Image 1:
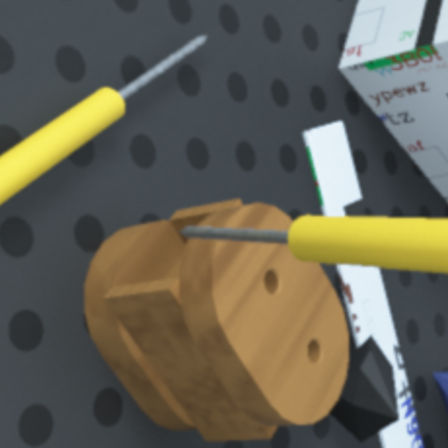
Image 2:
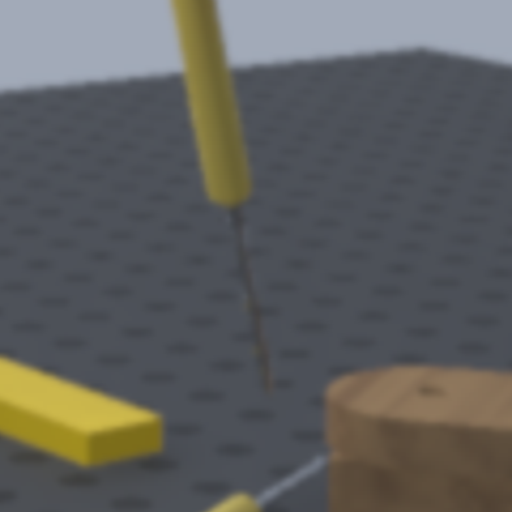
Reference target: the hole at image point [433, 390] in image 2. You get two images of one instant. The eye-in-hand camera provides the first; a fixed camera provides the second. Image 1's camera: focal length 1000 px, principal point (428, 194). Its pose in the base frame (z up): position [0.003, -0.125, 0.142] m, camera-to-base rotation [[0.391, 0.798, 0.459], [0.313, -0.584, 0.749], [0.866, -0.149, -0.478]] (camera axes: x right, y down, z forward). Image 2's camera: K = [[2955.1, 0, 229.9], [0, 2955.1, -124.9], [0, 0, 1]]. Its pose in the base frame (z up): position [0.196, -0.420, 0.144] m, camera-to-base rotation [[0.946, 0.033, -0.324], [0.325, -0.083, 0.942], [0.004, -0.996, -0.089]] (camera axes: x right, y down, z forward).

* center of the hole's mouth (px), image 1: (273, 281)
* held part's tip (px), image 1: (180, 231)

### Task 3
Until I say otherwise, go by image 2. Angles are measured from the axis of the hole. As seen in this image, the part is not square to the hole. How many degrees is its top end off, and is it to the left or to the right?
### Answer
9 degrees, to the left

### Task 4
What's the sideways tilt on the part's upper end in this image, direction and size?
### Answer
Left, 9°

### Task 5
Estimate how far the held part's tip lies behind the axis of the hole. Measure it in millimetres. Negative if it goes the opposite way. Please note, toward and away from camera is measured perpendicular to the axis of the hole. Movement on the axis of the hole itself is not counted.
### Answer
-5.8

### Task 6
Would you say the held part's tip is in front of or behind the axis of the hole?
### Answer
in front
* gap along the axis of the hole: 0.2 mm
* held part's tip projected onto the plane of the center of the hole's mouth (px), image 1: (179, 232)
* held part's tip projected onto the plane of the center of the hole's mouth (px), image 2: (270, 398)
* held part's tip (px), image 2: (270, 397)

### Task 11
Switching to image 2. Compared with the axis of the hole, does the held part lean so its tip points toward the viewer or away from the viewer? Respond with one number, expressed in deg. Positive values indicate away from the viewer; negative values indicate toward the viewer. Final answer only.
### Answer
18

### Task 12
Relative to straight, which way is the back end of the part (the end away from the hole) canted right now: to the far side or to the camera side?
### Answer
Camera side
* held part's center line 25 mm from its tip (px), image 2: (241, 248)
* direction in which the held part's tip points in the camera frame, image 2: [0.17, 0.91, 0.38]
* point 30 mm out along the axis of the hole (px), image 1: (416, 262)
